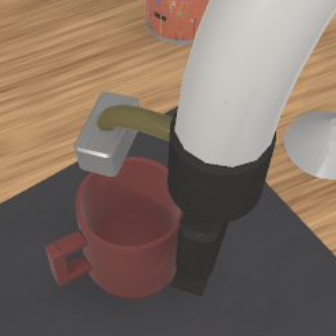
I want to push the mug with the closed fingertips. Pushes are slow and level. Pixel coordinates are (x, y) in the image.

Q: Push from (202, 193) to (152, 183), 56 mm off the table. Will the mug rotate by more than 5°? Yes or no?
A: Yes
